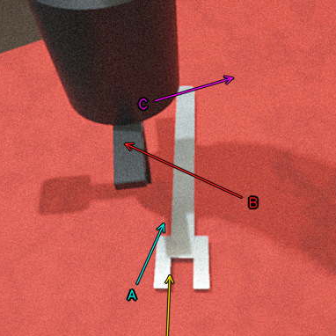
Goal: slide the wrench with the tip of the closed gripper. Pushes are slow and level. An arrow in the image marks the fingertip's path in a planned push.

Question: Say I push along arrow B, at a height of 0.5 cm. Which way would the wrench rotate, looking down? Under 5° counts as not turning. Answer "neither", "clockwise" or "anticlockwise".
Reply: anticlockwise
